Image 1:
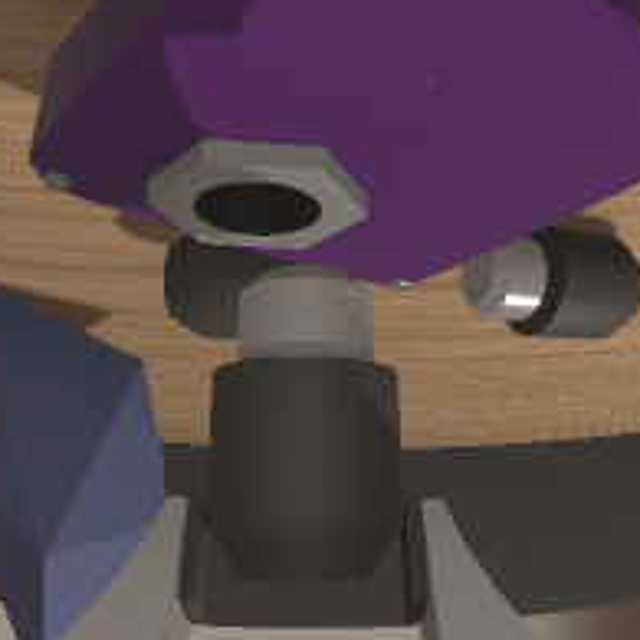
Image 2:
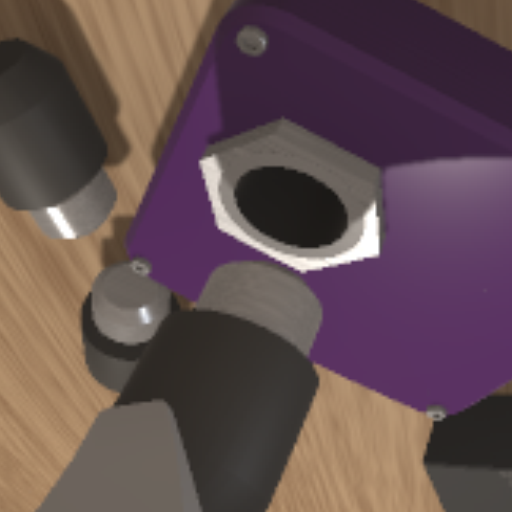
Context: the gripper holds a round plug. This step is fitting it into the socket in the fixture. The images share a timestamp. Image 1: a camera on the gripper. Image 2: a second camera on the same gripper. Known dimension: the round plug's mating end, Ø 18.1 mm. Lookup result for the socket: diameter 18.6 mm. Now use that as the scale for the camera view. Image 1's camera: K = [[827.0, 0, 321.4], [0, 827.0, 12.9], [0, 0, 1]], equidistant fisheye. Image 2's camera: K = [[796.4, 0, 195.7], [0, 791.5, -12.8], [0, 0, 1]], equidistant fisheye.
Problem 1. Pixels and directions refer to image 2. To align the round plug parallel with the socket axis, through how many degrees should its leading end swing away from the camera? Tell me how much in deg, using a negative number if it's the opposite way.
+0.3

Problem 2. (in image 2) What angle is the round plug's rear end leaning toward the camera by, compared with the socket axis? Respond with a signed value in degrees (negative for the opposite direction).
-0.3

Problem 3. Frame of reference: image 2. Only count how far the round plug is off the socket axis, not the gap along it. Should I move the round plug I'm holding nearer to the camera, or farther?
I should move it nearer.

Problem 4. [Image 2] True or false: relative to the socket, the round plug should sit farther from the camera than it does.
False

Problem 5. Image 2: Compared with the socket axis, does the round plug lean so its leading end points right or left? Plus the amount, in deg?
Right, 0.1°

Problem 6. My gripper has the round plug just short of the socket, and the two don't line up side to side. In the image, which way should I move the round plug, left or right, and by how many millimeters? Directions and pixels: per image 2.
Left, 2 mm

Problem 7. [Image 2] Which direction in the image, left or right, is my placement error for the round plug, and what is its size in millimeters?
Right, 2 mm
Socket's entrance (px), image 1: [257, 210]
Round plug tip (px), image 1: [305, 280]
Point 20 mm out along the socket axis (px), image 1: [252, 344]
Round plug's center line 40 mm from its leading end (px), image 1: [304, 570]
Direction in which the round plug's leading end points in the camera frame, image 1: [0.00, -0.79, 0.62]
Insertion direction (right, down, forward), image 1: [0.00, -0.78, 0.62]
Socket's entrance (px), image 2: [290, 209]
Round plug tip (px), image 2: [271, 286]
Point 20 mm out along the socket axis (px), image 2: [243, 309]
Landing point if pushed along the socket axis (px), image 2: [293, 238]
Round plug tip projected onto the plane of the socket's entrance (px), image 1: [306, 214]
